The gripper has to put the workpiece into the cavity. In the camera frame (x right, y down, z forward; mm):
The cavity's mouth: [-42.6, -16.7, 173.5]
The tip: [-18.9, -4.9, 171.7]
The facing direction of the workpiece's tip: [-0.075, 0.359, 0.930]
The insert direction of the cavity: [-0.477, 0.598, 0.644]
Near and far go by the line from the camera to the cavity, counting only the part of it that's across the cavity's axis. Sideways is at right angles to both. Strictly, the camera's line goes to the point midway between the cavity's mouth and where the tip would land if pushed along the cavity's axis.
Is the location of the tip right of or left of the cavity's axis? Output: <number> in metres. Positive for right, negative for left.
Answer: 0.0256
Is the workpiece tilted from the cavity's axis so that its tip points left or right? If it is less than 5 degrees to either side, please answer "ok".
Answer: right
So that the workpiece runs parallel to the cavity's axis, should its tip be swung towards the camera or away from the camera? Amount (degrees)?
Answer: towards, 28 degrees
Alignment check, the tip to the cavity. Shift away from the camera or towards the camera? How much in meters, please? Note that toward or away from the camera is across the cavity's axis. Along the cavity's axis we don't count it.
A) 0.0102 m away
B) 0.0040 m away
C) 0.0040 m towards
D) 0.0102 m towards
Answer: B
